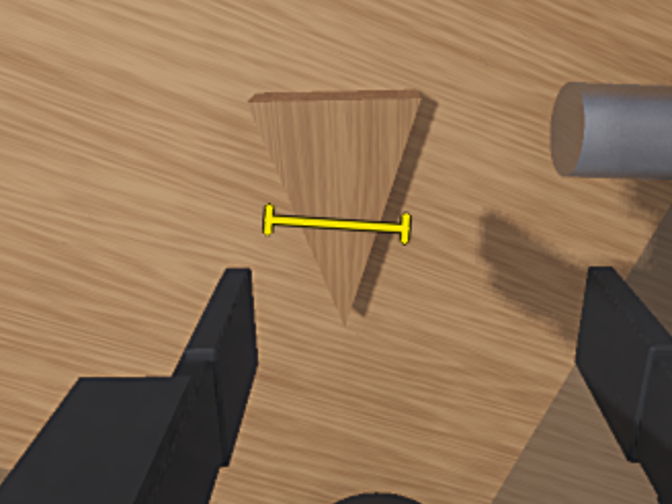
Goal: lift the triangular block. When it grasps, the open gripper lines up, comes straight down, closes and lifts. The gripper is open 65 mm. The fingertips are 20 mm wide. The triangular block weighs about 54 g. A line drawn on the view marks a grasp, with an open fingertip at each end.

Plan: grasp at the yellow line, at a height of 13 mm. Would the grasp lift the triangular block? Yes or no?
Yes
